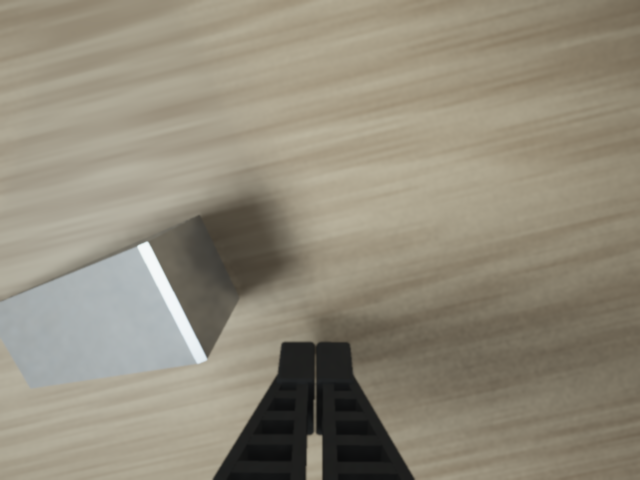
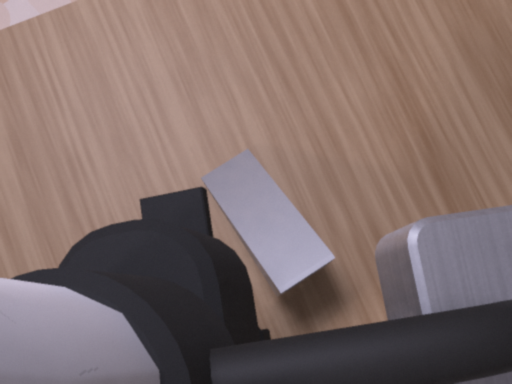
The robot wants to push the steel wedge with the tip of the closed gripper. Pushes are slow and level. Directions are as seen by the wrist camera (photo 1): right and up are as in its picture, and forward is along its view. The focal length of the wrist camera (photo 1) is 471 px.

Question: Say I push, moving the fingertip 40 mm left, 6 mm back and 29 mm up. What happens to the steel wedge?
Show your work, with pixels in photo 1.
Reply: The push goes from (315, 367) to (146, 248).
In photo 1, it goes mostly left.
The center of mass is at (125, 304).
The push's line passes above the center of mass.
Pushing left, above the center of mass, turns it counterclockwise.
Answer: It slides, and turns counterclockwise by about 40° (seen from above).

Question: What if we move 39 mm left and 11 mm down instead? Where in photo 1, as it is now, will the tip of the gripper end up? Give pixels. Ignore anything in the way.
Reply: (156, 413)

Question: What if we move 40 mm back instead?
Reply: (313, 433)

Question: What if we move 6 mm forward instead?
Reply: (315, 360)

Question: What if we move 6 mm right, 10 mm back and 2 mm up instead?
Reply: (339, 371)

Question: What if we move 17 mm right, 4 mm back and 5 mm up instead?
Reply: (388, 352)
